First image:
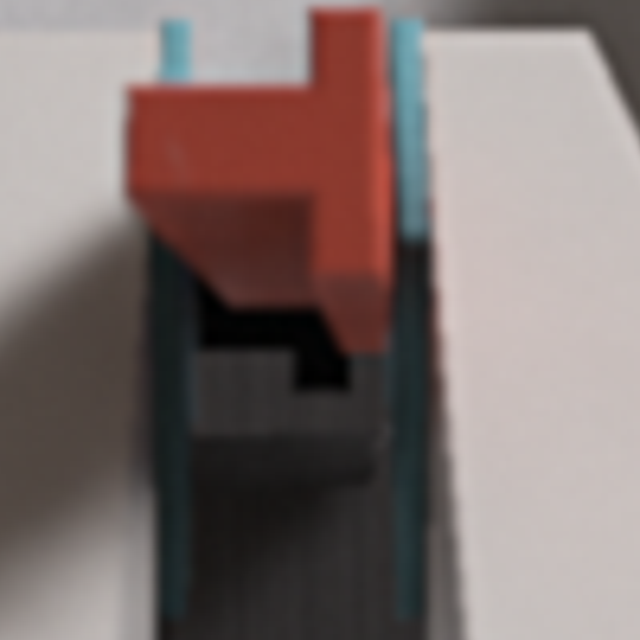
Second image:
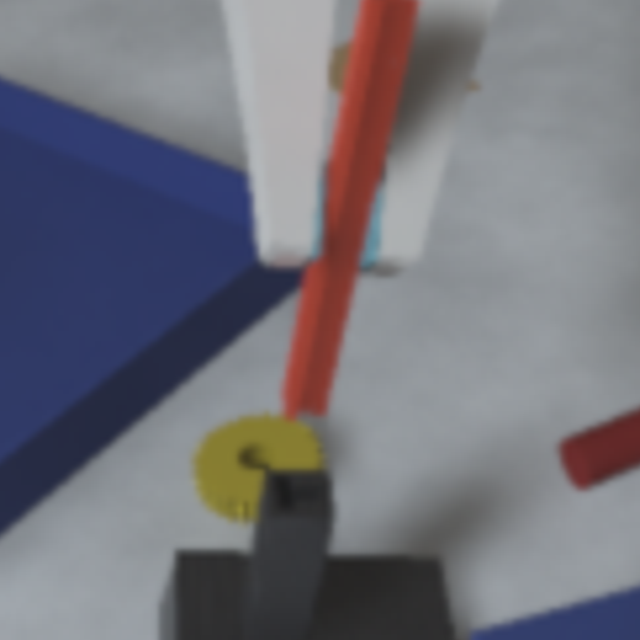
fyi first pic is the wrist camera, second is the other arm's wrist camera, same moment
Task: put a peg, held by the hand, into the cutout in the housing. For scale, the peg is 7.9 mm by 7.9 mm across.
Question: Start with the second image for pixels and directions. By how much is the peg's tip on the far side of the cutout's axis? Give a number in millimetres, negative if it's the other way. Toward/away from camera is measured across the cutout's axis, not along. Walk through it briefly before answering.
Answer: Leading end at [303, 409], cutout at [300, 493]
Gap along the axis ≈ 20.9 mm
Pushed straight in, it lands at [287, 490]
Its miss has a component of 0.6 px away from the camera
Scale that way ≈ 3.67 px/mm
Offset = 0.6 / 3.67 = 0.2 mm
=> 0.2
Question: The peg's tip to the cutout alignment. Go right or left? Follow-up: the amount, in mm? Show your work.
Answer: Leading end at [303, 409], cutout at [300, 493]
Gap along the axis ≈ 20.9 mm
Pushed straight in, it lands at [287, 490]
Its miss has a component of 12.5 px left
Scale that way ≈ 5.25 px/mm
Offset = 12.5 / 5.25 = 2.4 mm
=> right, 2.4 mm
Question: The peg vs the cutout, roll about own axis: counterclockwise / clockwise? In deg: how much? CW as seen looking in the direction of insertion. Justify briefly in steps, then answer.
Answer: Across its leading end, its midline runs from [282, 406] to [325, 411]
Matched to the cutout, that would run from [282, 407] to [325, 410]
So it's rolled about 1° clockwise
=> clockwise, 1°
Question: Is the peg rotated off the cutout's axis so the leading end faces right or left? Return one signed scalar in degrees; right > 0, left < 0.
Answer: -1
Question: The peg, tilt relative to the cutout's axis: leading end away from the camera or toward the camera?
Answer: toward
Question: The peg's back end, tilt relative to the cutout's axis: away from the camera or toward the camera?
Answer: away
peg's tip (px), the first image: [312, 270]
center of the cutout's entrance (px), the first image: [269, 309]
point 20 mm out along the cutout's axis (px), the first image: [267, 260]
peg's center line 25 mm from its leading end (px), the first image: [299, 241]
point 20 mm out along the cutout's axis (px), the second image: [315, 415]
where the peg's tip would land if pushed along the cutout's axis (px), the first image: [310, 320]
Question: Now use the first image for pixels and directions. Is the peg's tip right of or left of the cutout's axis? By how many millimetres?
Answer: right, 2.3 mm
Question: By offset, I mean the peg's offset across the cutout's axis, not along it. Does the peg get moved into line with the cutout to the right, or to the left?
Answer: left
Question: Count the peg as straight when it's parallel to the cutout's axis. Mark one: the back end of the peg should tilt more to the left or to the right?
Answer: right
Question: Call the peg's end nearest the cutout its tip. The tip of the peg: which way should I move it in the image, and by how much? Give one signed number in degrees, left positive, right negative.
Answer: 2°
